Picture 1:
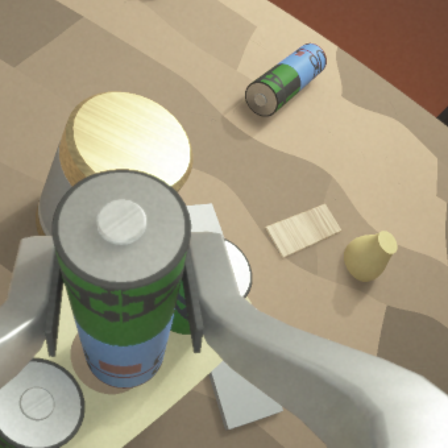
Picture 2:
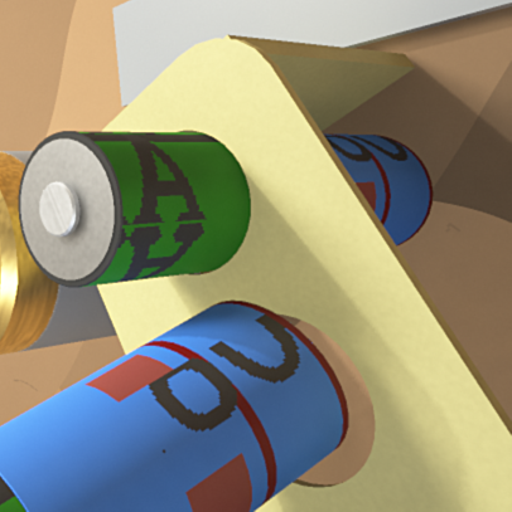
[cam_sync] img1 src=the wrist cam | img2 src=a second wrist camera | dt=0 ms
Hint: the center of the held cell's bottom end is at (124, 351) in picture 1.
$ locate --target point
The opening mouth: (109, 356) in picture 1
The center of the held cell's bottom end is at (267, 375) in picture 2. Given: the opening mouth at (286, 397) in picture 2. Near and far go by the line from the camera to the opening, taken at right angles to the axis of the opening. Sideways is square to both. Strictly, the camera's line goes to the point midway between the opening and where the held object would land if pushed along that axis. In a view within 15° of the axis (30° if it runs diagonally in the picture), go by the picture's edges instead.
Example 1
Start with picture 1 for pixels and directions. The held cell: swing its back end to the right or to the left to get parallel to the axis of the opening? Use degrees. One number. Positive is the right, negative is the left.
18
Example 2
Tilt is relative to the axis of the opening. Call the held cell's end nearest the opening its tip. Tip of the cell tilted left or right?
Right
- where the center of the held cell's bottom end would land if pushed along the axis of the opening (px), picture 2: (282, 371)
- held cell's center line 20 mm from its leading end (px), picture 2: (153, 450)
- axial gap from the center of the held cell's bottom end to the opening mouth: 3 mm
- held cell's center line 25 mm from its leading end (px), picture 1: (123, 321)
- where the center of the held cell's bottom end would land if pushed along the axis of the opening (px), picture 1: (121, 354)
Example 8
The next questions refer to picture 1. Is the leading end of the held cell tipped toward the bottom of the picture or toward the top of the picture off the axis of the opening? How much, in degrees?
1 degree down
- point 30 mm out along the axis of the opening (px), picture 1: (148, 324)
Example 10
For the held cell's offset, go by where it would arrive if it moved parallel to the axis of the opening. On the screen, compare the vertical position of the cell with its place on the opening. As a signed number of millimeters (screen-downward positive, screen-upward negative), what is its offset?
-1 mm
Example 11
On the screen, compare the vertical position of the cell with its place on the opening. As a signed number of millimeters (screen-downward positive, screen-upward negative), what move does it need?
+1 mm
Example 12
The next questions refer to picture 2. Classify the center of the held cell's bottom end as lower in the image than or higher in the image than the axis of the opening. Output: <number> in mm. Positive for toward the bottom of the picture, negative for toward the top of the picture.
-3
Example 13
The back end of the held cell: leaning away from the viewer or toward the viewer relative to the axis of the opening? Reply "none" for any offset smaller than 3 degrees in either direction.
away
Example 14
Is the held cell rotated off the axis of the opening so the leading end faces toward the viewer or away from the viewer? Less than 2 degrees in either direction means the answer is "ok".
toward
